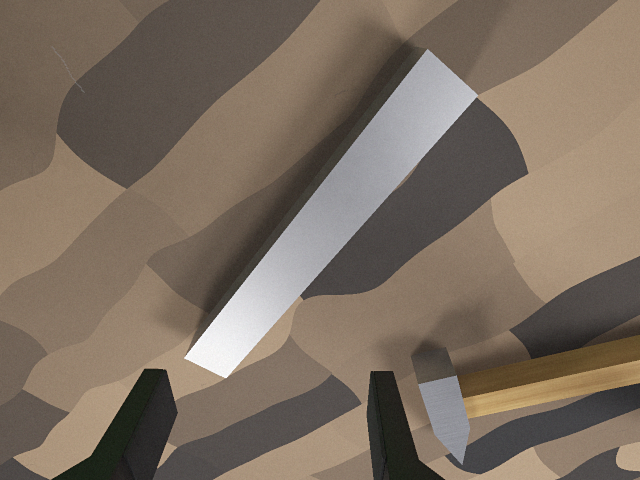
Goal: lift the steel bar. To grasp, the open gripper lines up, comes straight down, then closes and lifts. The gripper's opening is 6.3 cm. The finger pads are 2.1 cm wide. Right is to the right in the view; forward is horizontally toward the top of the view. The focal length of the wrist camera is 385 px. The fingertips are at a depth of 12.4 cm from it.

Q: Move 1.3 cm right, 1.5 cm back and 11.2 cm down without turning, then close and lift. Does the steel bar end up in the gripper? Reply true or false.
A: false

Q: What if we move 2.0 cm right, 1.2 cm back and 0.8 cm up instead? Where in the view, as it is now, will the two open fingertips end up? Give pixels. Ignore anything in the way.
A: [232, 437] and [430, 439]

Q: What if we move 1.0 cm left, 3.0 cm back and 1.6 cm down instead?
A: [176, 410] and [335, 411]

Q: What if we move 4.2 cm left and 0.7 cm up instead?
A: [27, 409] and [232, 411]
